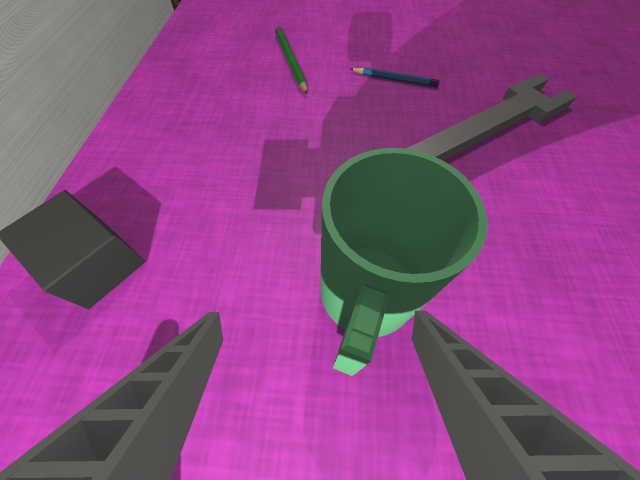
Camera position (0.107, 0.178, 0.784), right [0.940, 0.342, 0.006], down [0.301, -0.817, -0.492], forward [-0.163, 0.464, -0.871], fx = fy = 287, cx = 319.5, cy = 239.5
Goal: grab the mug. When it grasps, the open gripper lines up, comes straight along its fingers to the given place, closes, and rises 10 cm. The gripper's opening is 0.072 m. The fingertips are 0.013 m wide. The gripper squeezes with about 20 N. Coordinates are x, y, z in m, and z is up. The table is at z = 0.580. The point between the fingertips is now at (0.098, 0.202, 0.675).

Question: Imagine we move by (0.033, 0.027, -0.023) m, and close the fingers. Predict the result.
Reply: It's held firmly, and lifts cleanly.

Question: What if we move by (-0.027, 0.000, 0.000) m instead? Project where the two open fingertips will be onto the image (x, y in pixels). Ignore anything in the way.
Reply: (160, 302) and (345, 301)

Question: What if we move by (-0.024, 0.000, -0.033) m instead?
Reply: (198, 325) and (346, 324)
